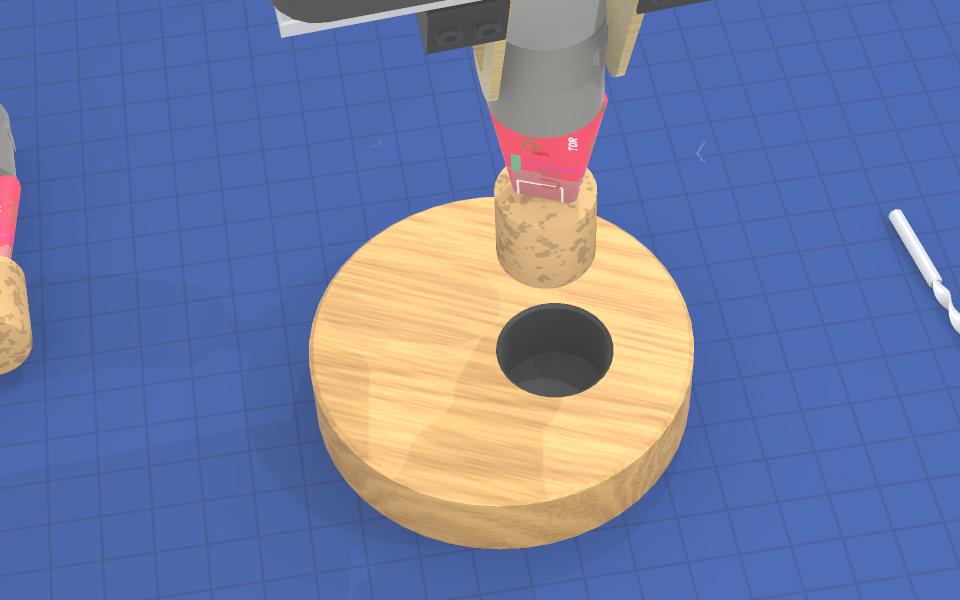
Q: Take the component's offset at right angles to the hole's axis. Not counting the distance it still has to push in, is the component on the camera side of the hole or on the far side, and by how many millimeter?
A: On the far side, 11 mm.

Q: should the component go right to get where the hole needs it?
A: yes

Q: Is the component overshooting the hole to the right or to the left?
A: left

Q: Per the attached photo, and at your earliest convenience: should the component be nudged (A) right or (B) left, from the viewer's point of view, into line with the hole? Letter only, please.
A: A
